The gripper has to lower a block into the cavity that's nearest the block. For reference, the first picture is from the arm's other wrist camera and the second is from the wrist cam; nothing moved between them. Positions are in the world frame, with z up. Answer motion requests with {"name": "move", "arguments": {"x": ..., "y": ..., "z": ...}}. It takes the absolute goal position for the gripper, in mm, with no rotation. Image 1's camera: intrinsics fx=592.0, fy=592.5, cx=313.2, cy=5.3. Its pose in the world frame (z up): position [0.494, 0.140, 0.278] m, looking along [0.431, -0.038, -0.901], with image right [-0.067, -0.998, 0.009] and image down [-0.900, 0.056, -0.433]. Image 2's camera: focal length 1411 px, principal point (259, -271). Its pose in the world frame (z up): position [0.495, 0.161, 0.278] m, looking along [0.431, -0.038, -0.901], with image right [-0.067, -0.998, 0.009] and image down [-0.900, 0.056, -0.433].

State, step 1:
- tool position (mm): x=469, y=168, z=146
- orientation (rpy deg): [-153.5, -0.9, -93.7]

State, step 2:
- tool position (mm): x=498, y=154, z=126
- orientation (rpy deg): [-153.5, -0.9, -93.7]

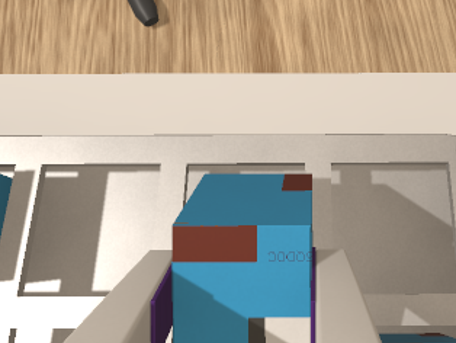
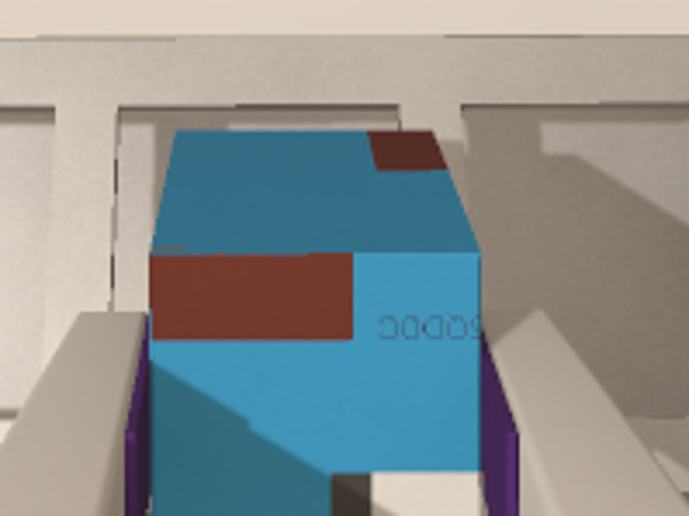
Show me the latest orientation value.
[-153.5, -0.9, -93.7]
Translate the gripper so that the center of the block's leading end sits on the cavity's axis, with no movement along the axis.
{"name": "move", "arguments": {"x": 499, "y": 159, "z": 126}}
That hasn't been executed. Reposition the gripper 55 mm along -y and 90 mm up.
{"name": "move", "arguments": {"x": 498, "y": 99, "z": 216}}
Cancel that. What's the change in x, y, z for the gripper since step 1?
x=29, y=-14, z=-20
